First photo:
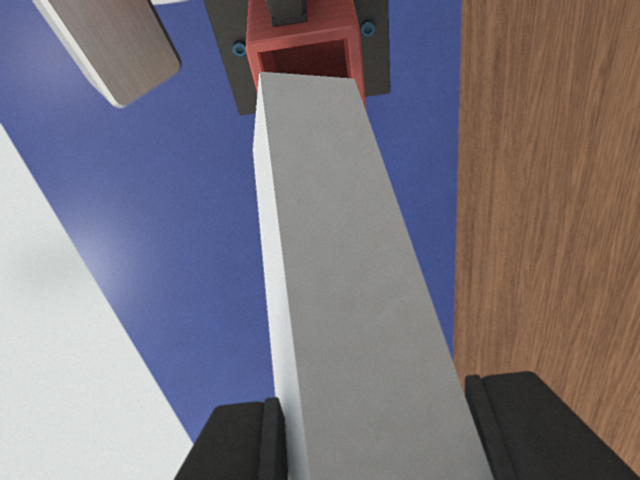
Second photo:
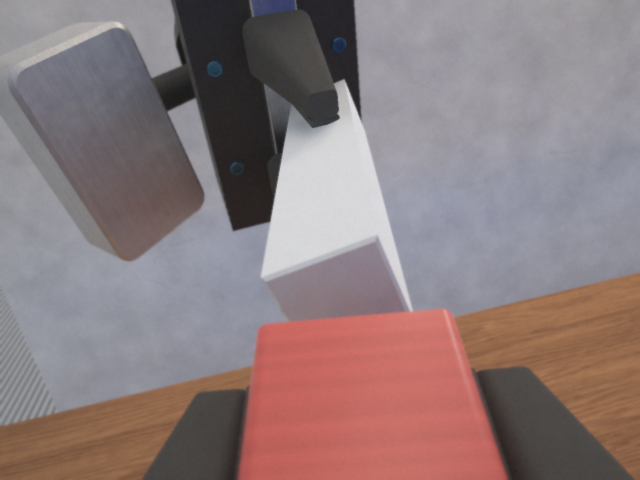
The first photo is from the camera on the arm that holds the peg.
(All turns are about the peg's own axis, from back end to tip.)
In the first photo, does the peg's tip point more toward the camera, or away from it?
Away
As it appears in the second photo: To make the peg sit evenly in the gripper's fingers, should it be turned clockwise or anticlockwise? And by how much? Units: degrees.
Clockwise, 17°
